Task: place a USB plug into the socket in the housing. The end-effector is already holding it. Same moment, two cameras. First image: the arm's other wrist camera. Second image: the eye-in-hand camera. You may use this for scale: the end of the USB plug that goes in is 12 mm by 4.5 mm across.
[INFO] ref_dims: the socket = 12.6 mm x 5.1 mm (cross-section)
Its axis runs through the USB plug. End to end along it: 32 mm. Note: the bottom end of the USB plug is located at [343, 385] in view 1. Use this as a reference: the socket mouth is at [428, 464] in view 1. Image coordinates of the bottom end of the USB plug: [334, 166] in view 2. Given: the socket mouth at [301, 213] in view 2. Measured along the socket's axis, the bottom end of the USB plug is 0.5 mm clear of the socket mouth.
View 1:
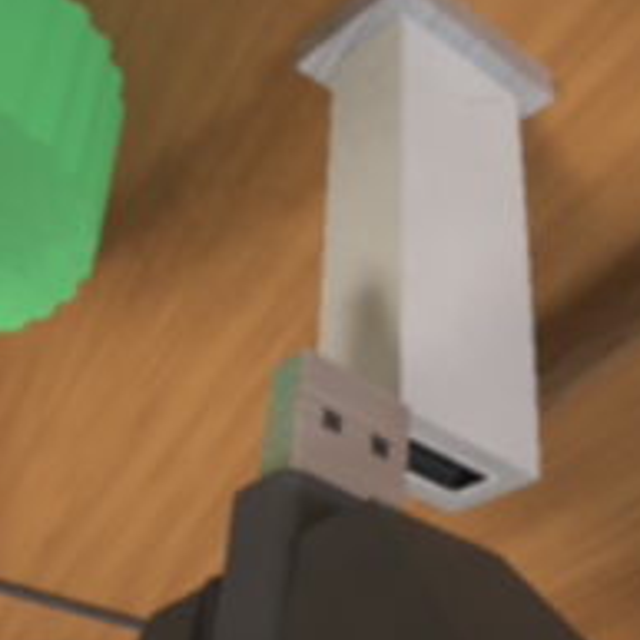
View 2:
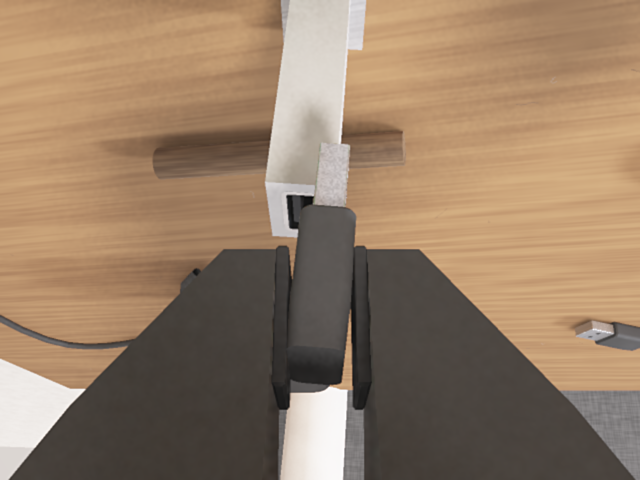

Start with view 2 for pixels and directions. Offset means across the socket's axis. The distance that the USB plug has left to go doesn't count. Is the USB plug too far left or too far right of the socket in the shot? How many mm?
Right, 5 mm

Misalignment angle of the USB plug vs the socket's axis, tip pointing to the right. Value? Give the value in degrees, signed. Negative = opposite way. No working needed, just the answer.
1

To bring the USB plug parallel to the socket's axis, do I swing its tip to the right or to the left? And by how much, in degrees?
1 degree left

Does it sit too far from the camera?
No.

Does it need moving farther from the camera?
Yes.

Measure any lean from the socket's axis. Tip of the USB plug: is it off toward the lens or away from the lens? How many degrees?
Away from the lens, 3°

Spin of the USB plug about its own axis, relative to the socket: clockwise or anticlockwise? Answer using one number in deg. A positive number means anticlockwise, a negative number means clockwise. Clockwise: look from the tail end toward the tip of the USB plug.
0
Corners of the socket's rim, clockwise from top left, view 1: [362, 450], [400, 432], [492, 477], [453, 493]
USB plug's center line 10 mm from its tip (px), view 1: [333, 489]
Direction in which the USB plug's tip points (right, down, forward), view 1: [0.09, -0.90, 0.43]
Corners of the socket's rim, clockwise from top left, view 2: [285, 193], [315, 195], [316, 230], [289, 228]
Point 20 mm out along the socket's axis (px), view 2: [290, 318]
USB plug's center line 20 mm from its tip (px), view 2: [323, 281]
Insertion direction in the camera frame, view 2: [0.08, -0.89, 0.46]
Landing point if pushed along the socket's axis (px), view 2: [334, 164]
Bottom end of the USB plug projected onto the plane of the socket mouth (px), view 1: [343, 380]
